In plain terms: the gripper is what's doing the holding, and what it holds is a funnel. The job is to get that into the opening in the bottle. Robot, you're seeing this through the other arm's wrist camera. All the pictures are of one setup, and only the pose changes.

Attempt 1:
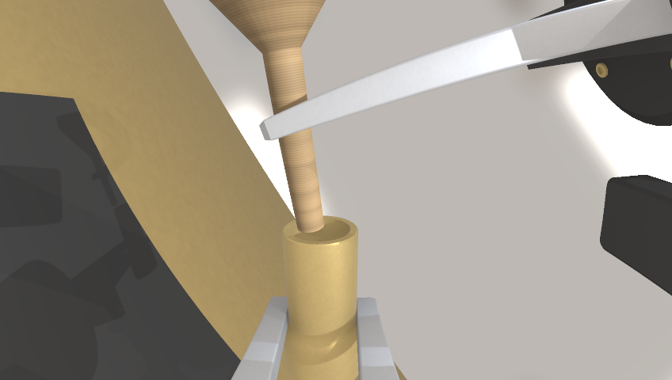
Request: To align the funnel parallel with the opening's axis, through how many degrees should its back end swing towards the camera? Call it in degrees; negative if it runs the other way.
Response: -5
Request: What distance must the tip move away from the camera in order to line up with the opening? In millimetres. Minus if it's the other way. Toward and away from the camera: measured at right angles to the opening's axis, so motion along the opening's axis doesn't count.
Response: 9
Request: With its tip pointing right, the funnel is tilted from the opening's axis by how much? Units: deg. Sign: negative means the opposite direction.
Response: 7
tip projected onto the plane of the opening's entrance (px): [311, 241]

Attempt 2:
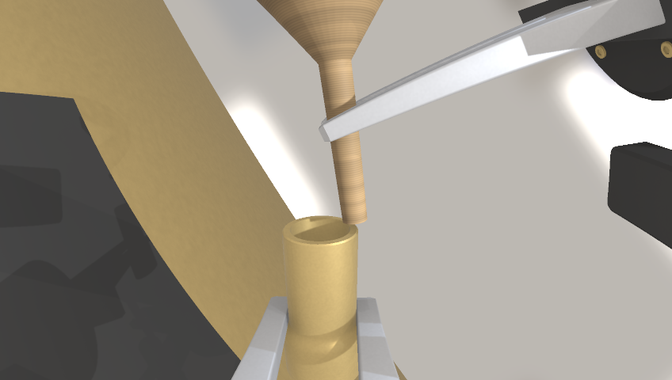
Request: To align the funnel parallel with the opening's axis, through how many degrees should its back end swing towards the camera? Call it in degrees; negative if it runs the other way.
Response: 2
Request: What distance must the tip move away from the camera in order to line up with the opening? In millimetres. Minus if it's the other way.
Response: 0
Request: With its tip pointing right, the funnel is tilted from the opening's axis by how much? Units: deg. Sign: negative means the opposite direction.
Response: 7
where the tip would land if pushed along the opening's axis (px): [354, 228]

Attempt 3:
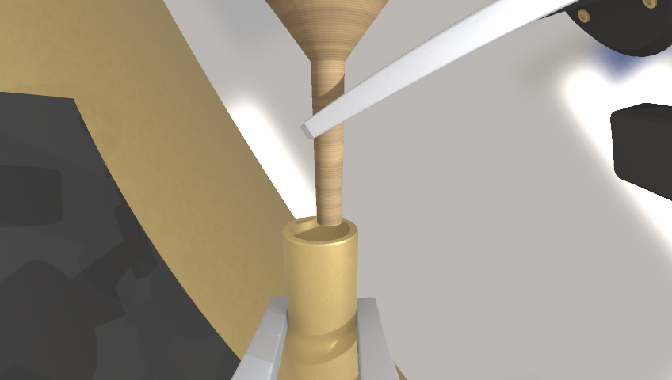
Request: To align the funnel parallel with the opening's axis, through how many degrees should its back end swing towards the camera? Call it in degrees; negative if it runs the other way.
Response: 0
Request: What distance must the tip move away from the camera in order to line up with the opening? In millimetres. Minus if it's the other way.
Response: 0
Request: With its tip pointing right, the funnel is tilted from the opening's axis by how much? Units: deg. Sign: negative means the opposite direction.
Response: 0
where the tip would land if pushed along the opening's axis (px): [329, 228]

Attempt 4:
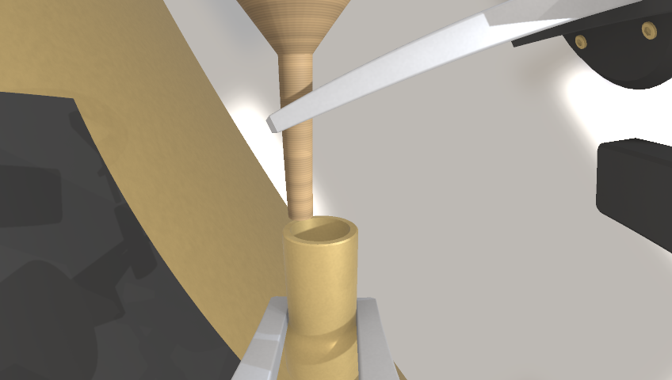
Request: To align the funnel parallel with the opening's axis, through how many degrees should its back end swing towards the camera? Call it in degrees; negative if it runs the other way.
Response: -4
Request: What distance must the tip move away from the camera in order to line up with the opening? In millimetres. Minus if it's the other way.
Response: -1
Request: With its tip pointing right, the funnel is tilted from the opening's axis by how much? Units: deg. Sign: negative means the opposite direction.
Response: 0
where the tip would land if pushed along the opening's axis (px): [301, 228]

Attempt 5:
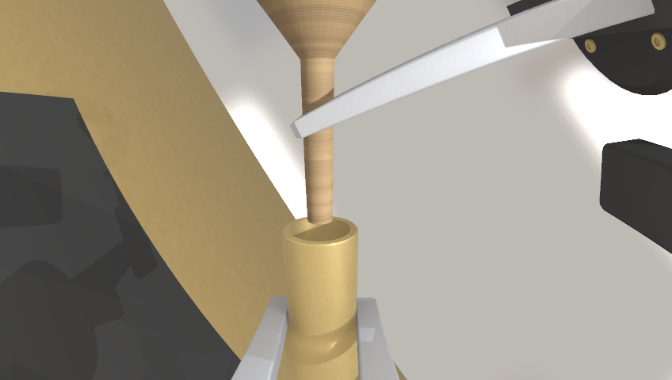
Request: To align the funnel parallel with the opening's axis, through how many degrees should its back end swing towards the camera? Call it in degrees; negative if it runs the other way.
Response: 0
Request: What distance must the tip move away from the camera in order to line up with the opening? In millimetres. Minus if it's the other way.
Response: 0
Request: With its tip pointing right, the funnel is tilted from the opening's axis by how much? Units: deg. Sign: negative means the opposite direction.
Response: 0
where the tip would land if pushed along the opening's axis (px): [320, 228]
